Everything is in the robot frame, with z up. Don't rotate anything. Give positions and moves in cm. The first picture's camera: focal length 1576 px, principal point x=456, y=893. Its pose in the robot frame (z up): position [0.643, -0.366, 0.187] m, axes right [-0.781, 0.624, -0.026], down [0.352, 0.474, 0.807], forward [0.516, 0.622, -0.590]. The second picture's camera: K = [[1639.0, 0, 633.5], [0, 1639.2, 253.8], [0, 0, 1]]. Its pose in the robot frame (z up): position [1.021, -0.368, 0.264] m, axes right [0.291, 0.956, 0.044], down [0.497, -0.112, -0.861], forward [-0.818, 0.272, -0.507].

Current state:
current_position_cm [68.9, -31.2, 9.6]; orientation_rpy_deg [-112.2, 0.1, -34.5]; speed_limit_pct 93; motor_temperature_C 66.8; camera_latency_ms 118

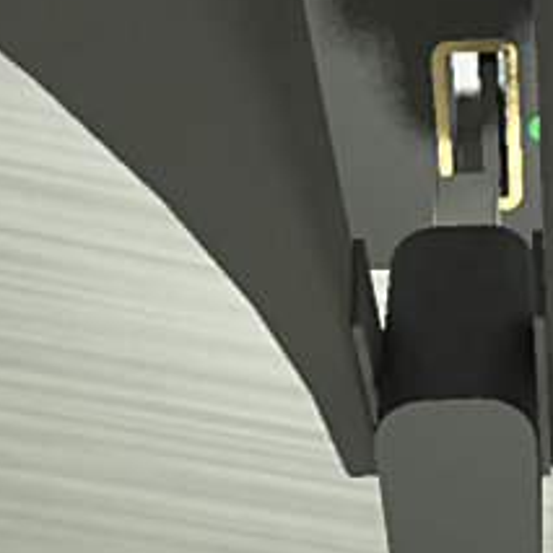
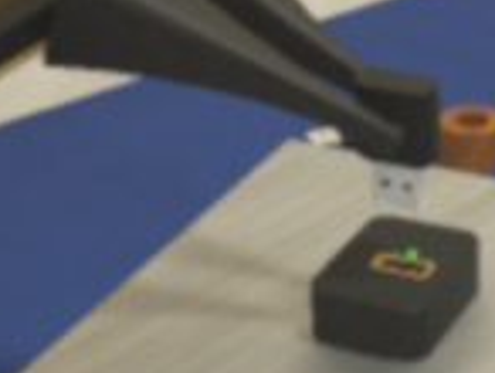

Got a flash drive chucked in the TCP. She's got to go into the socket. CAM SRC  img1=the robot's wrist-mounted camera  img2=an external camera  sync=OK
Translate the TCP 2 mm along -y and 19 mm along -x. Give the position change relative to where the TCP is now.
[-1.9, -0.2, 0.0]
